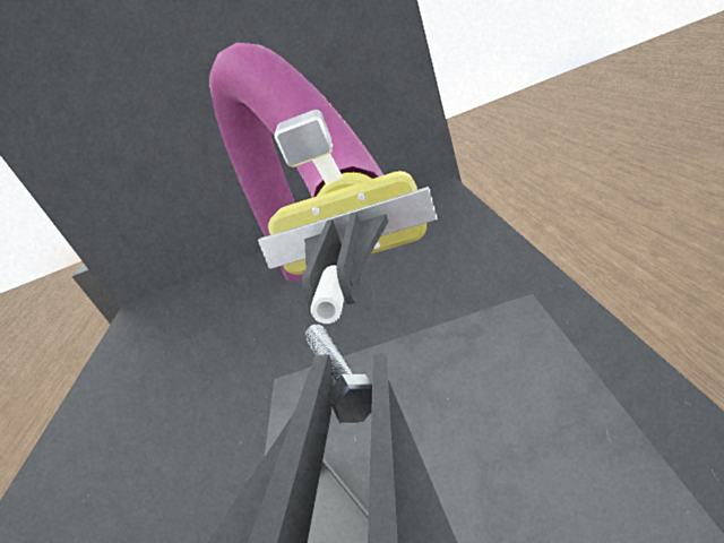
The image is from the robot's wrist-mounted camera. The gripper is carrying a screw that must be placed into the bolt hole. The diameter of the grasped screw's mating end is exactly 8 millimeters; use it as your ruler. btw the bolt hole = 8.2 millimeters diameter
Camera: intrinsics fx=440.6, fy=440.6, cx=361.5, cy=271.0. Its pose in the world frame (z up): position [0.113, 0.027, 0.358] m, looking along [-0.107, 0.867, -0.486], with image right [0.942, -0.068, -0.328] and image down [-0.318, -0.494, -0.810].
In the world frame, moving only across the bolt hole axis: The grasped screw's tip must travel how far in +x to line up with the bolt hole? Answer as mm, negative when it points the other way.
2
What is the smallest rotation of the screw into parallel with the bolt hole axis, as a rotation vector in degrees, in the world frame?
[-6, -4, -20]
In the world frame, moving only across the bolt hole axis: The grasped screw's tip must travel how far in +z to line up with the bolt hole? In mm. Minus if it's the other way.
0
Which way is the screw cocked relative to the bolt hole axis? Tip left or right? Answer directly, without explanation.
left
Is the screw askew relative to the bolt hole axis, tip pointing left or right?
left
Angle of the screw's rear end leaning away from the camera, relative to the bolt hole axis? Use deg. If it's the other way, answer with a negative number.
-7.1
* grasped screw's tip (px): [315, 333]
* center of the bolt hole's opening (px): [326, 310]
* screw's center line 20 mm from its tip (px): [330, 359]
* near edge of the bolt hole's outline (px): [328, 301]
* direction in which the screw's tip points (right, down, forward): [-0.34, -0.30, 0.89]
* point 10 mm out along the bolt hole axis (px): [323, 320]
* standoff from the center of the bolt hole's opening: 21 mm
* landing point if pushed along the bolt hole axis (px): [322, 310]
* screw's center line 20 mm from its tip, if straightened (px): [307, 361]
